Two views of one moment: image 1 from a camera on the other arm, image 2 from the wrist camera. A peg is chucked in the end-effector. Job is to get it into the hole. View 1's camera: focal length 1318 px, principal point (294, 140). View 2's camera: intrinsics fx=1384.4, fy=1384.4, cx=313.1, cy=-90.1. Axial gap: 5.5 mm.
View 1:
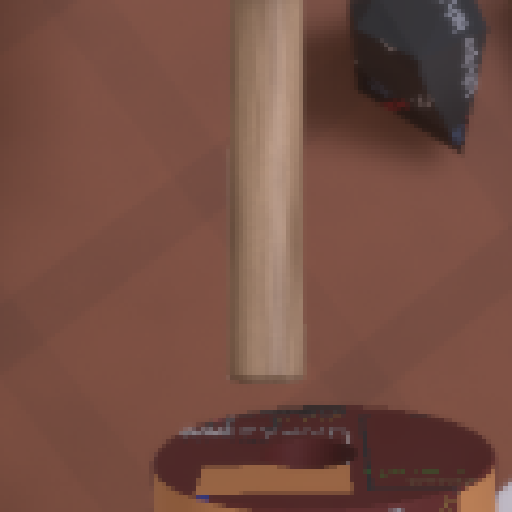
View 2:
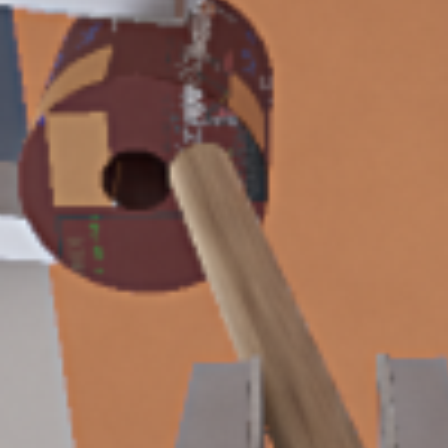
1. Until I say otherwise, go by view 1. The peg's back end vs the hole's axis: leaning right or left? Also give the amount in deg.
right, 1°
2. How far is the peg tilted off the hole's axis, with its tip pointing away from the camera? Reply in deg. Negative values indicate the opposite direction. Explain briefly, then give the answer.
If it were straight, the peg would be seen about 76° from end-on
It's seen about 92° from end-on
Its back end leans 92 - 76 = 16° away from the camera, so its tip points toward the camera
Answer: -16
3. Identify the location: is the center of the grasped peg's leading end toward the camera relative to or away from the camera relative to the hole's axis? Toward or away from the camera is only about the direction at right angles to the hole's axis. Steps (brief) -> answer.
View 1: tip at (265, 382), hole at (310, 453)
View 2: tip at (199, 168), hole at (136, 180)
Let g be the gap along the axis, d the offset away from view 1's camera, and s the offset to the right in view 1
s ≈ -4.8 mm
In view 1 it looks 8.2 mm out along the axis: 0.95 g + 0.3 d + 0.01 s = 8.2
In view 2 it looks 8.5 mm across the axis (right is positive): 0.96 d + 0.26 s = 8.5
Solving: g = 5.5 mm, d = 10.2 mm
Answer: away
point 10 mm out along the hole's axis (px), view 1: (307, 363)
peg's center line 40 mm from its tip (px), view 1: (266, 51)
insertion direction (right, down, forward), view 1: [0.02, 1.00, 0.07]
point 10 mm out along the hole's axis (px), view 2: (128, 217)
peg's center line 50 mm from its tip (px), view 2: (296, 397)
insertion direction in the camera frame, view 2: [-0.01, -0.35, 0.94]
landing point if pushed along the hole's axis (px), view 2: (202, 149)
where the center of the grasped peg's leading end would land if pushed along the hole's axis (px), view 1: (267, 428)
